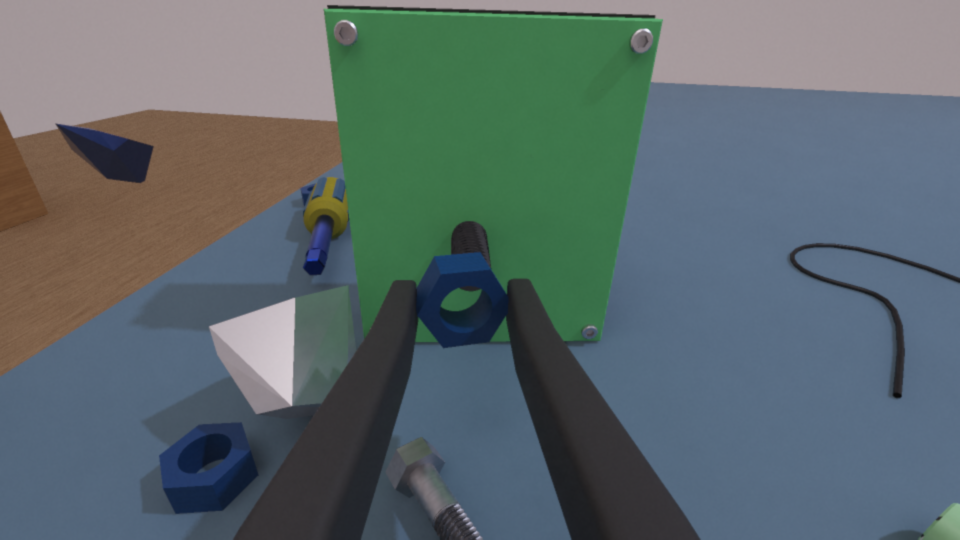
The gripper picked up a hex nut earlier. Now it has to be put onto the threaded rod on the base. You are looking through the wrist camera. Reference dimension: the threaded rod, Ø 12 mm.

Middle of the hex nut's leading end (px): (457, 289)
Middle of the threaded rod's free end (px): (471, 274)
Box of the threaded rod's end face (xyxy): [451, 256, 491, 291]
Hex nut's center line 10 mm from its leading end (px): (466, 309)
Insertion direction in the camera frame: [-0.04, -0.49, 0.87]
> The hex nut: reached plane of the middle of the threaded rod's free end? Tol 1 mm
No
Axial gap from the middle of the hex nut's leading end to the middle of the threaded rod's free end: 1.59 cm
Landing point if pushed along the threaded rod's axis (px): (457, 259)
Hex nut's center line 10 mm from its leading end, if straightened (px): (457, 312)
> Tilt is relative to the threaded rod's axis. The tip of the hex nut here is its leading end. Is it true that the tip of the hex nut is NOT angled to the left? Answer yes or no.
no
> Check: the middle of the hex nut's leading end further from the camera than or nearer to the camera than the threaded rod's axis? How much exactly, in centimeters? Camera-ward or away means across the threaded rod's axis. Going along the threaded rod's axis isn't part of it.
Nearer, 0.50 cm
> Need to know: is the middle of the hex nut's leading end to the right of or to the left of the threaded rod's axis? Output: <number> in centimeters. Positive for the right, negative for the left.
-0.37
